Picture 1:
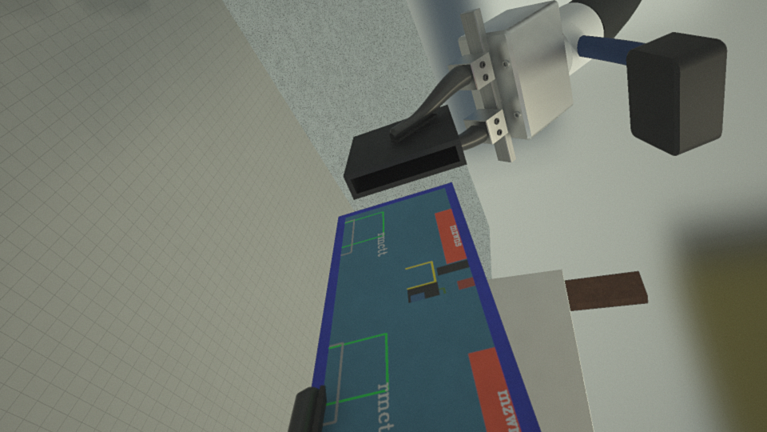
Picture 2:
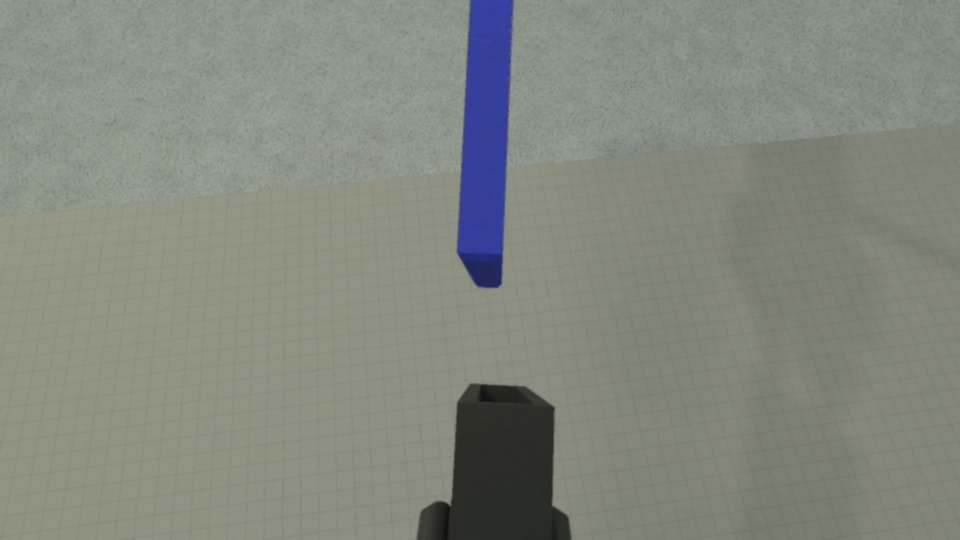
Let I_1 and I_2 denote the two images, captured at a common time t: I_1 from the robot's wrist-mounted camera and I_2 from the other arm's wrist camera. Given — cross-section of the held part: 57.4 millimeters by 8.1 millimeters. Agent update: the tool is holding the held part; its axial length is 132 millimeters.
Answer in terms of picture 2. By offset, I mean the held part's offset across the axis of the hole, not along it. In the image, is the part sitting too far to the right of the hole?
No
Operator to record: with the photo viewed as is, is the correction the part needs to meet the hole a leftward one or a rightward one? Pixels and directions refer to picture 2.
Rightward
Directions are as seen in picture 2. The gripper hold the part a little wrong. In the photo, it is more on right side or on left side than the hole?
Left side
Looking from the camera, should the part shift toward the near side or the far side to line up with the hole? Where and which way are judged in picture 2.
Near side
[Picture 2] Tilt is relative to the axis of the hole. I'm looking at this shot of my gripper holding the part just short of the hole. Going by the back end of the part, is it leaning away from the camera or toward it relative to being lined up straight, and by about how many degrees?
Toward the camera, 3°
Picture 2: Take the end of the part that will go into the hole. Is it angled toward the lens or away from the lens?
Away from the lens
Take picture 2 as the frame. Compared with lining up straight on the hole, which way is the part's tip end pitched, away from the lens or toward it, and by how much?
Away from the lens, 3°
